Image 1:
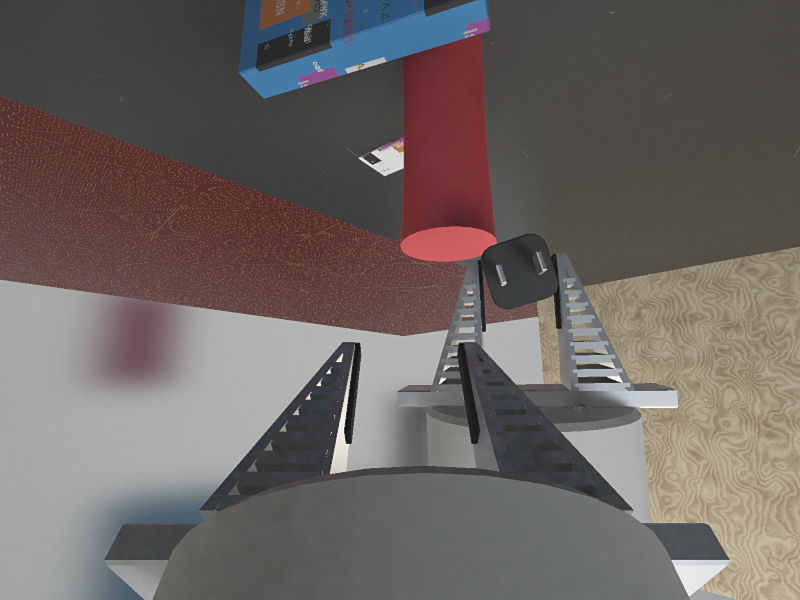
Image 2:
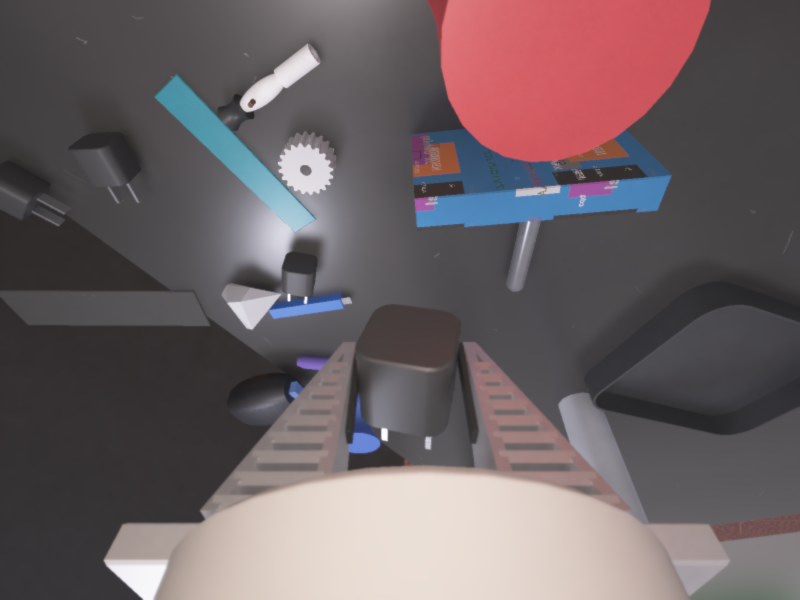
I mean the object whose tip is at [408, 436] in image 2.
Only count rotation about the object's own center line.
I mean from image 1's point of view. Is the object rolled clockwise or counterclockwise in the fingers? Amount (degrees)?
13.8 deg counterclockwise
